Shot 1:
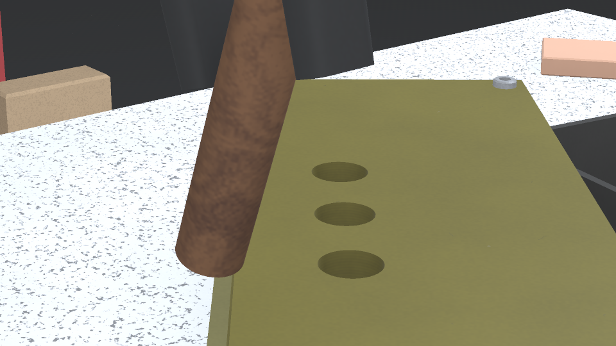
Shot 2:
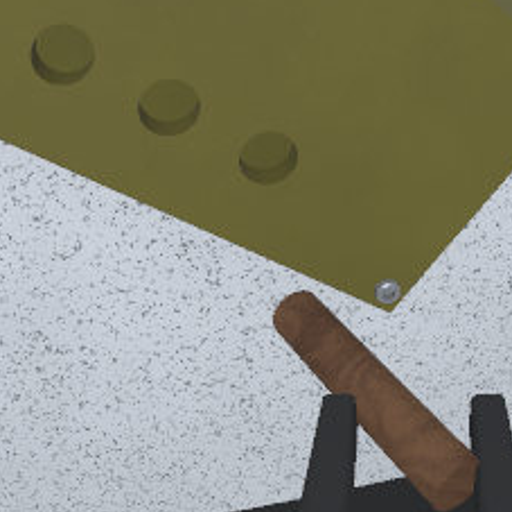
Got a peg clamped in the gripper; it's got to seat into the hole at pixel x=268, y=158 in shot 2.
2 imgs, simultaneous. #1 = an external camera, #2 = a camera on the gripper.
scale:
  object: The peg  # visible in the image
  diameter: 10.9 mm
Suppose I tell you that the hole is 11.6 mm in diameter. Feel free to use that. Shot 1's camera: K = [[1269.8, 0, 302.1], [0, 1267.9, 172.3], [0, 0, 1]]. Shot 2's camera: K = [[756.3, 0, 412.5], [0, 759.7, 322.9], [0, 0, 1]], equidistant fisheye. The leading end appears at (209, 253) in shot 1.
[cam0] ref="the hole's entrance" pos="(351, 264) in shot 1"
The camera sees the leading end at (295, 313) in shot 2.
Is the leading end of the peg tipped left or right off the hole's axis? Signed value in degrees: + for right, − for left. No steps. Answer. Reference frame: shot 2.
-20
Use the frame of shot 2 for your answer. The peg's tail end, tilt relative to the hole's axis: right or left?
Right
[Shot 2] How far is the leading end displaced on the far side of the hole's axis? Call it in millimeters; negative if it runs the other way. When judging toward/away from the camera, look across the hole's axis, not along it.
30.5
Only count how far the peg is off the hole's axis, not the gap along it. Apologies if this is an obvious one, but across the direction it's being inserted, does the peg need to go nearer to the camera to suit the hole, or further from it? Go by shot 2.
nearer
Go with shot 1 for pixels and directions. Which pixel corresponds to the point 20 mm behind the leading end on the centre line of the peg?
(236, 150)
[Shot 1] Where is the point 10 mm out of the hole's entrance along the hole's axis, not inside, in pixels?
(352, 210)
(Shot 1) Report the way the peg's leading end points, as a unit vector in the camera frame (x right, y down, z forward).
[-0.24, 0.79, 0.57]
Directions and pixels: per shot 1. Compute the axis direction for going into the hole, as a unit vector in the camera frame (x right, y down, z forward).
[-0.01, 0.93, 0.36]
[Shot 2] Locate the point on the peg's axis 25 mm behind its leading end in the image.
(362, 384)
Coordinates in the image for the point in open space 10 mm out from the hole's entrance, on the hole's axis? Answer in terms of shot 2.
(275, 184)
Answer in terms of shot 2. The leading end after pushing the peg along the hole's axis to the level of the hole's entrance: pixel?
(287, 280)
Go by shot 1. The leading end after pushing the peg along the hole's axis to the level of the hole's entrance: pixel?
(211, 317)
